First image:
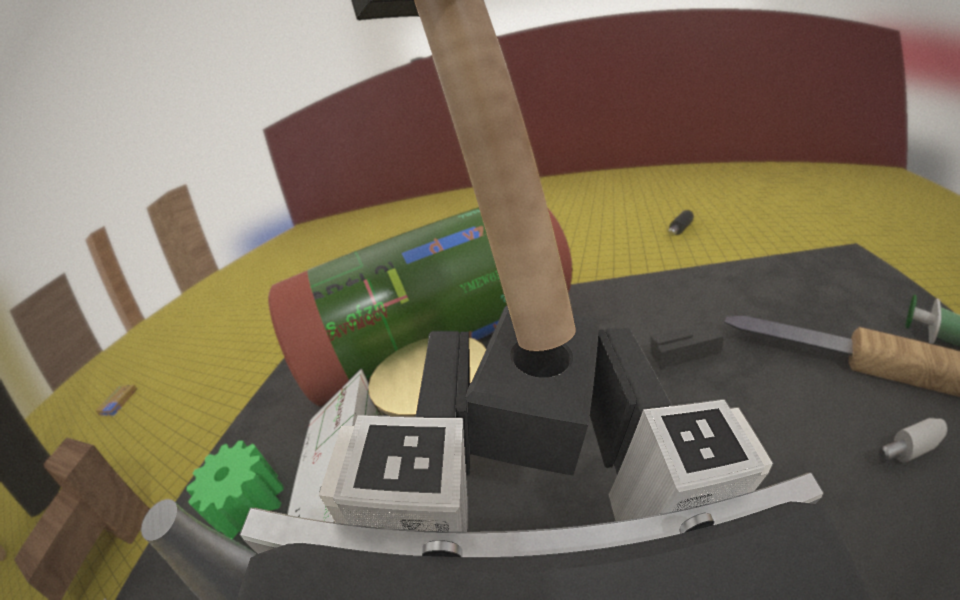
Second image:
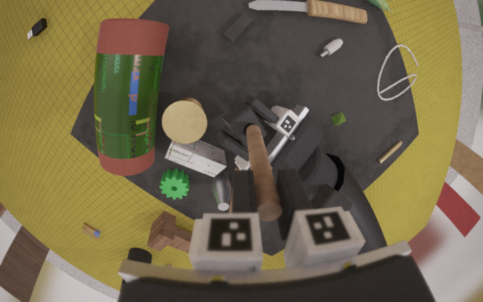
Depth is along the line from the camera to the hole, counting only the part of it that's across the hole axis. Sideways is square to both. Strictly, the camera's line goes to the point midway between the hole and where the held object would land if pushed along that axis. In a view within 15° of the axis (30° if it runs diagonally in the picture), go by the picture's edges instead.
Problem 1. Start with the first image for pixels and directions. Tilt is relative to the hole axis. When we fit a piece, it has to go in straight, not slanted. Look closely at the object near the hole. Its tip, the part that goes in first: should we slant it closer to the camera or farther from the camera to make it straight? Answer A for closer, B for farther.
B
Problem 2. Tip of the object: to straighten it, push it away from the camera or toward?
Away
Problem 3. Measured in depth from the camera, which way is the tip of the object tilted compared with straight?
Toward the camera
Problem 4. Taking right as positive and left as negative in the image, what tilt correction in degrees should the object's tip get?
-17.0°
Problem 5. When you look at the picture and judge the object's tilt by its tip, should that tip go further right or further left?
The tip should go further left.
